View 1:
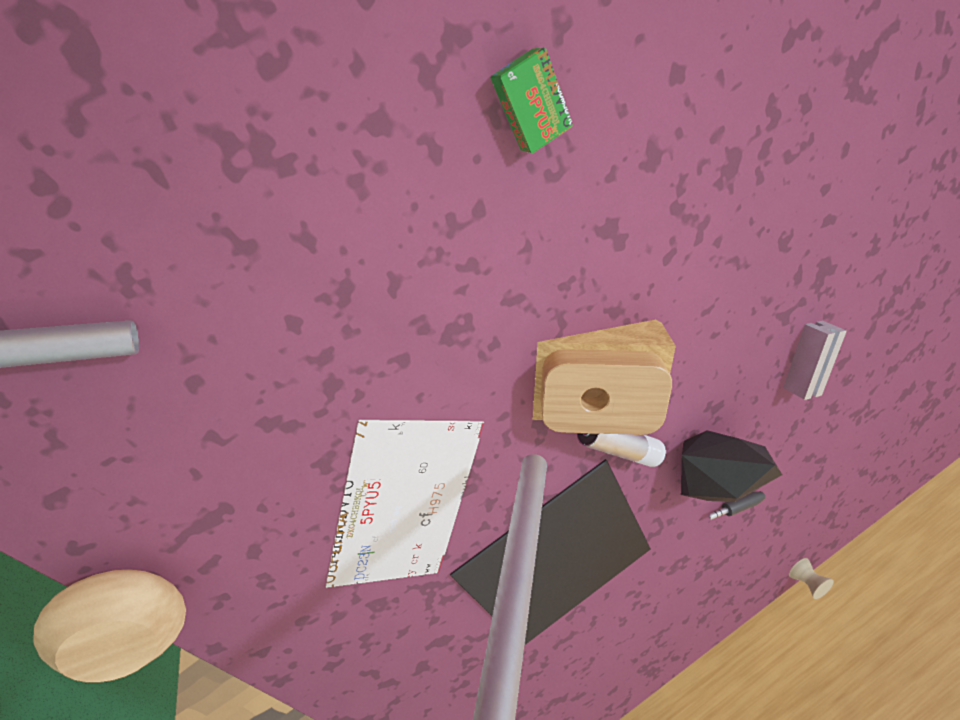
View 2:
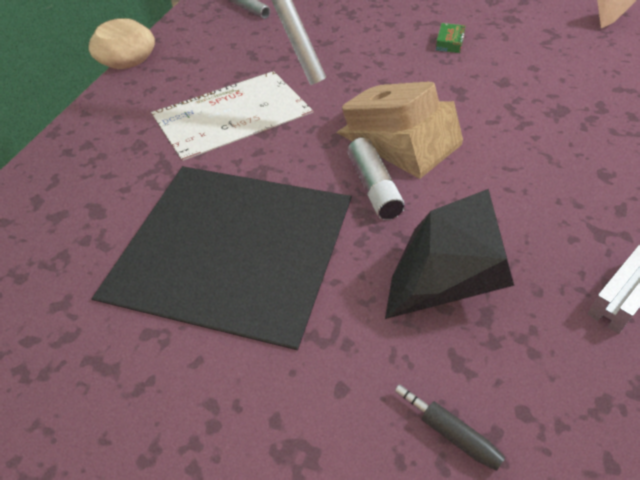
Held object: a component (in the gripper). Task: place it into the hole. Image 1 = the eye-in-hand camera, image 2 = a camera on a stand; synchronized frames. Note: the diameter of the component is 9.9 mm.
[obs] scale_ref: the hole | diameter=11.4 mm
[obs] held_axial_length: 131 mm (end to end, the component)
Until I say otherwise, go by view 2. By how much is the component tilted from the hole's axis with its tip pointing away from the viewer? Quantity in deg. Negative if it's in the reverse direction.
-6
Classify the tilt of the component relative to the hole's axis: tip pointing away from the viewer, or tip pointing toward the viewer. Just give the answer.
Toward
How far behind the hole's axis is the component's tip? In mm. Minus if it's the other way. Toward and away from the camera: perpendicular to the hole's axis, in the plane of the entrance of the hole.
+5.9
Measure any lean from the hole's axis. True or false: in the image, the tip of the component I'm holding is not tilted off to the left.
True
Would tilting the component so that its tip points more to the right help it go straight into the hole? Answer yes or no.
no
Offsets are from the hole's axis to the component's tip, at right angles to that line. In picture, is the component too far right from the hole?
No
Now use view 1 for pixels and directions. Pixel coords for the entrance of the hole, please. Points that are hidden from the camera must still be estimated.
(594, 400)
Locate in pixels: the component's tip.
(534, 464)
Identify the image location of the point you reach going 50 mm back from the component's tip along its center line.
(518, 565)
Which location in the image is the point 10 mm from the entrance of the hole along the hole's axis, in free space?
(598, 413)
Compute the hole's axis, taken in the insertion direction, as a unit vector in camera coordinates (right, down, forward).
[0.05, -0.47, 0.88]
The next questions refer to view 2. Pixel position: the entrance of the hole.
(380, 95)
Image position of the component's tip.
(318, 80)
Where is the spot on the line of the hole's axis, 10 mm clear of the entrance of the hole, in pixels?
(375, 78)
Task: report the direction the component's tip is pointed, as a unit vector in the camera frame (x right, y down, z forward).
[0.43, 0.83, 0.35]
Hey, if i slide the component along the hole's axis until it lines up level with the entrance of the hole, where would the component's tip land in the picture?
(328, 111)
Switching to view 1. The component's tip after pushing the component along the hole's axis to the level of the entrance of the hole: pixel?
(532, 436)
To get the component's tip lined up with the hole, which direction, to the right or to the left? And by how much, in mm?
Right, 27.8 mm
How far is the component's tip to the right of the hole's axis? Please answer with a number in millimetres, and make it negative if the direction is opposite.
-27.8
